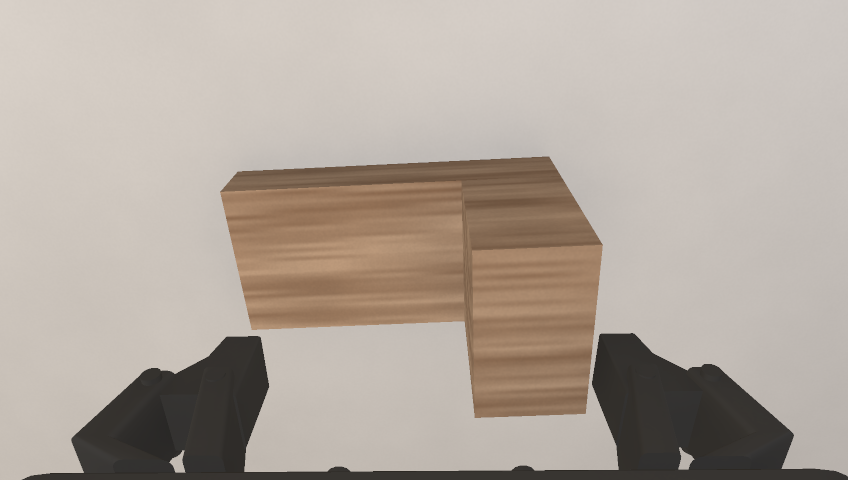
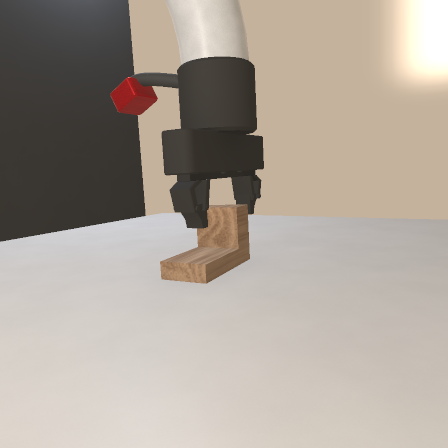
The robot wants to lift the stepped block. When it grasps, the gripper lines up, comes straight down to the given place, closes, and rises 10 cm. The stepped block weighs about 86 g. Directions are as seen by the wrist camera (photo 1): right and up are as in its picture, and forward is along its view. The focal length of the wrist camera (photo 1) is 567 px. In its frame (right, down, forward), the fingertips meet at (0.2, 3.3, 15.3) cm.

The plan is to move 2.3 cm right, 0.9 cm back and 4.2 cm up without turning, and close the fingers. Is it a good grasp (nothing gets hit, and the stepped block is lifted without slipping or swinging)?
Yes.
